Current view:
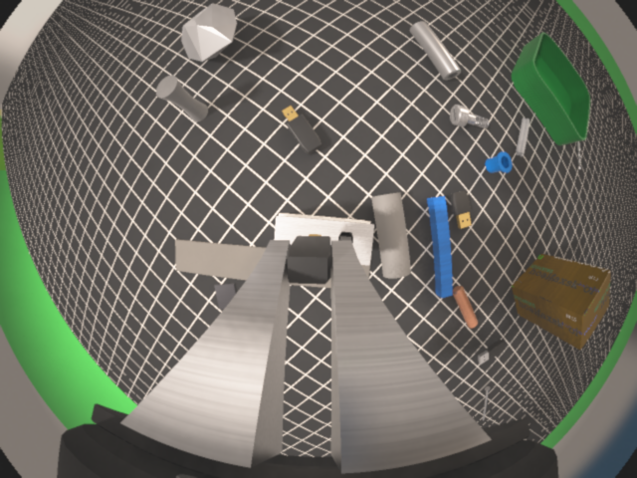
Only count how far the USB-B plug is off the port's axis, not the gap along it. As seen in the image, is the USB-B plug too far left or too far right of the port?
Too far left
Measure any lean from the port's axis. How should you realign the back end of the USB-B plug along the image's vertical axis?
Tilt it up
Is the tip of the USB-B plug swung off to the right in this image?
Yes.
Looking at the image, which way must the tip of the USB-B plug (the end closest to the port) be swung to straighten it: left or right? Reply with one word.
left
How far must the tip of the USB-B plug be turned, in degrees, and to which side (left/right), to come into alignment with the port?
2 degrees, left
